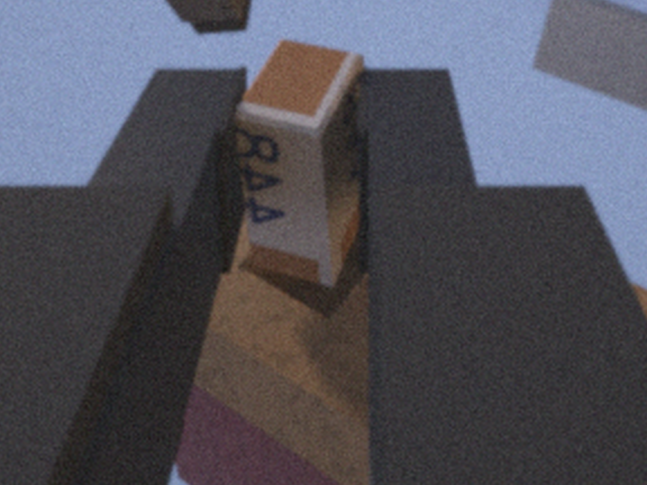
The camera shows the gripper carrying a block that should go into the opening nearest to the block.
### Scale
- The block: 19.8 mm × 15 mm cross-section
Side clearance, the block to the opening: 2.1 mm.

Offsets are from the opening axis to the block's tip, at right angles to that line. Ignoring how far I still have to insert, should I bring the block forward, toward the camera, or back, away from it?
I should bring it back.
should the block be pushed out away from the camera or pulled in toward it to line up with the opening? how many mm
pushed out away from the camera, 0.9 mm
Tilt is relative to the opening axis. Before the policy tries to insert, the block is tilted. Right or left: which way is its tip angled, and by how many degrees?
Right, 2 degrees
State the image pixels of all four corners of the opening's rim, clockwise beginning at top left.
[320, 185], [402, 226], [328, 316], [242, 265]
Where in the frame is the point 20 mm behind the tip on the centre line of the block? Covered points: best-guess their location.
[306, 157]
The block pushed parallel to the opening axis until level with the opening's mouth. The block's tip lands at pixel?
[314, 249]
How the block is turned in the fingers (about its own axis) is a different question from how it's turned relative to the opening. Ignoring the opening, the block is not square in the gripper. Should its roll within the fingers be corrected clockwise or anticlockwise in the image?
Anticlockwise
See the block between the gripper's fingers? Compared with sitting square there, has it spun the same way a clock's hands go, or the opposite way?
It has spun the same way as a clock's hands, by 19°.
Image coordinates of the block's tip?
[313, 234]
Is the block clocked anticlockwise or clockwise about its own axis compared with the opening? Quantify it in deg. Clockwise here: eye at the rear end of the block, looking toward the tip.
15° anticlockwise
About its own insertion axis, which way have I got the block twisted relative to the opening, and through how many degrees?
Counterclockwise, through 15 degrees.
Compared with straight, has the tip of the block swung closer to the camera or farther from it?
farther
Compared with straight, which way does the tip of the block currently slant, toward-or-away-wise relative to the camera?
Away from the camera
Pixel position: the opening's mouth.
[324, 245]
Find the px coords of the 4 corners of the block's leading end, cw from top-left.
[299, 189], [364, 206], [330, 285], [259, 265]
